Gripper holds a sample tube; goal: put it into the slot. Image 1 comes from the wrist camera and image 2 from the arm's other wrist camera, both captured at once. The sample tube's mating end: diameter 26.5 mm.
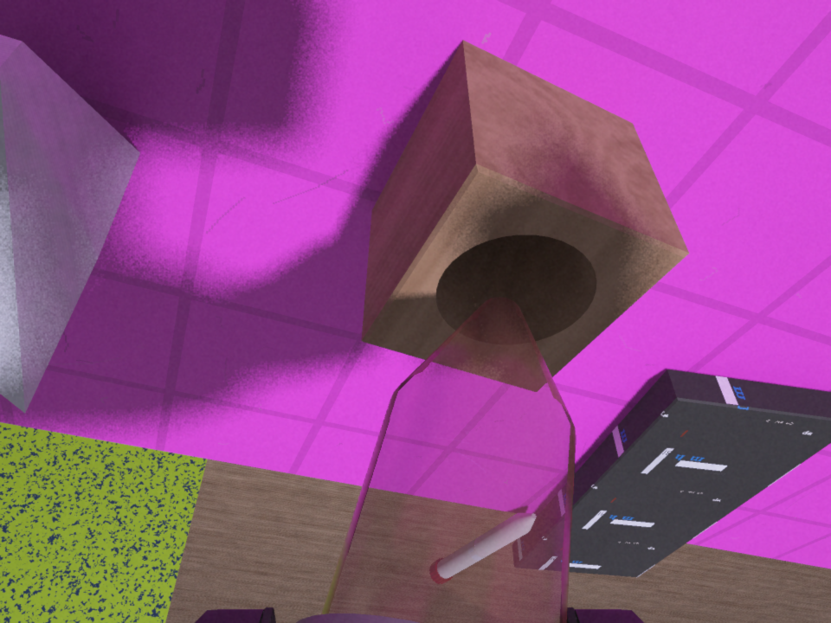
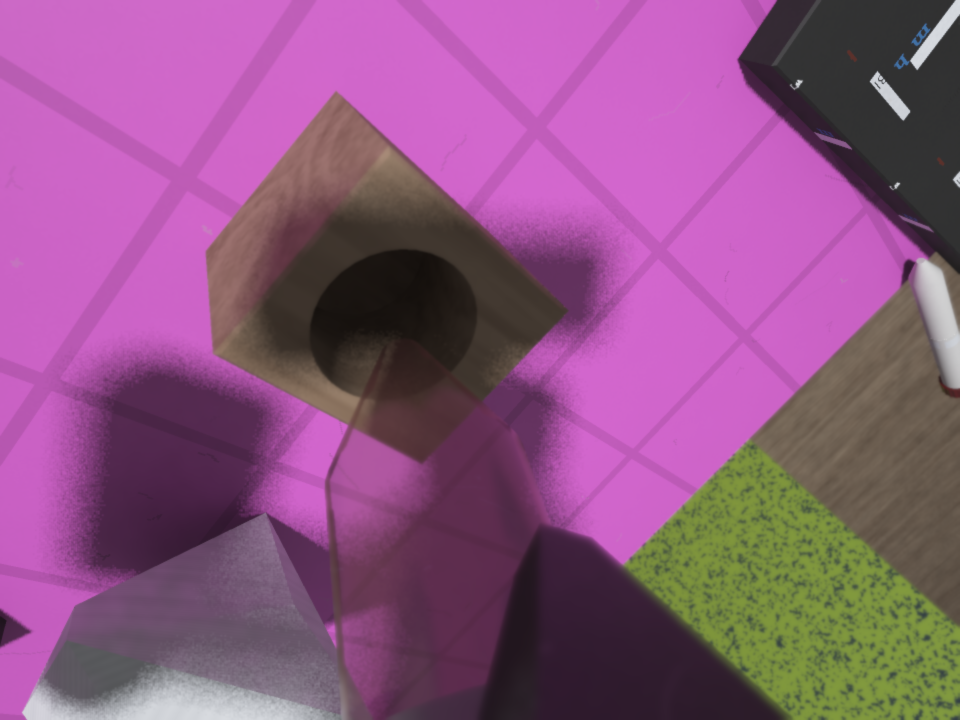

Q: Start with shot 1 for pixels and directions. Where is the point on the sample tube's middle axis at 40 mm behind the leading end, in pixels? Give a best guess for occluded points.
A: (459, 536)
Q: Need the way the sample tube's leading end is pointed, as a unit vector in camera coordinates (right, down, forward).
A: [0.22, -0.69, 0.69]
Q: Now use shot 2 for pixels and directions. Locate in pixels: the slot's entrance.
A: (397, 329)
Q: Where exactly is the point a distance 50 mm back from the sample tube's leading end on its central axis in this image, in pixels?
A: (471, 682)
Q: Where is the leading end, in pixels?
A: (401, 354)
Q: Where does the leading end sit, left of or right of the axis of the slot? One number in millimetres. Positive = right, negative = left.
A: -1.2
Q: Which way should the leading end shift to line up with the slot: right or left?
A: right
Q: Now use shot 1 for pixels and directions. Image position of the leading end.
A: (501, 311)
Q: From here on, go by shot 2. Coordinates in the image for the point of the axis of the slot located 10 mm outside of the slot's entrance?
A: (414, 362)
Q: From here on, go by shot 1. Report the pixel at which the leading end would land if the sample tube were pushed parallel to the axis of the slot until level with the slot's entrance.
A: (499, 297)
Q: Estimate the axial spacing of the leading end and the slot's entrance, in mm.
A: 3.2 mm
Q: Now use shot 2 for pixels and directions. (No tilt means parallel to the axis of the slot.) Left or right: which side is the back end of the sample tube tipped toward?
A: Left
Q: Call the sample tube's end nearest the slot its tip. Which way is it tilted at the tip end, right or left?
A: right
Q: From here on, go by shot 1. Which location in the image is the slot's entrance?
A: (515, 295)
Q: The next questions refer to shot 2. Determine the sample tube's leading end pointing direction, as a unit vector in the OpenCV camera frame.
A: [-0.23, -0.69, 0.69]
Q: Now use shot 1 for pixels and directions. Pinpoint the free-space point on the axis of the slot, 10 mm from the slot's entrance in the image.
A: (521, 340)
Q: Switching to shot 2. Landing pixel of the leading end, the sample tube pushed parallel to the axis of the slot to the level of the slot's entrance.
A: (396, 344)
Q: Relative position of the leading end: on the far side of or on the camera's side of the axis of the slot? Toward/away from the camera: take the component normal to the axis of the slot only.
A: far side
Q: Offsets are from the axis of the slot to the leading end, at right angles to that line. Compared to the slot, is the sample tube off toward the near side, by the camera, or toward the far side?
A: Toward the far side, 2.4 mm.
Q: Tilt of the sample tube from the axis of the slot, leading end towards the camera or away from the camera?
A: towards
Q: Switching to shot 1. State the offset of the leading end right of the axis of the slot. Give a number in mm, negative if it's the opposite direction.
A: -2.7
